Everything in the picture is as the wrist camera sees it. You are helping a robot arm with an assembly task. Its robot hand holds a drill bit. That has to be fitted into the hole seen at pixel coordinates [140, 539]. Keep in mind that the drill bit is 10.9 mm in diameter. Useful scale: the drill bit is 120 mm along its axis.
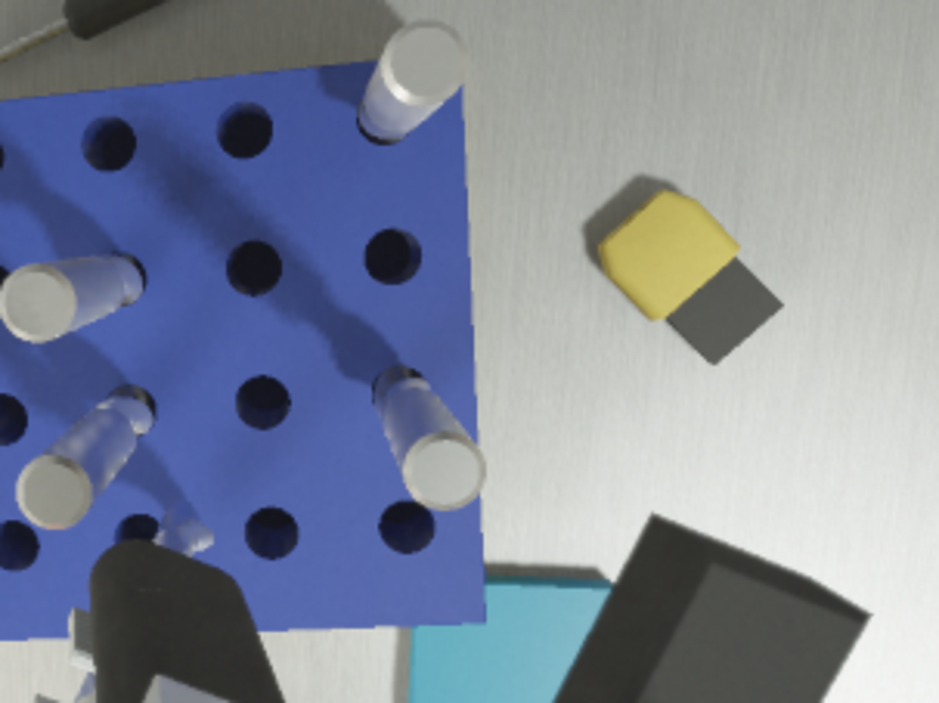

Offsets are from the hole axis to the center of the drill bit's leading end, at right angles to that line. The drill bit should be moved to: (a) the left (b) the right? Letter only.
a
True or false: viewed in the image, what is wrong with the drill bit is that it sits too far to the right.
True
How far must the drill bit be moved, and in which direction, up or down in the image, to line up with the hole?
5.1 mm down
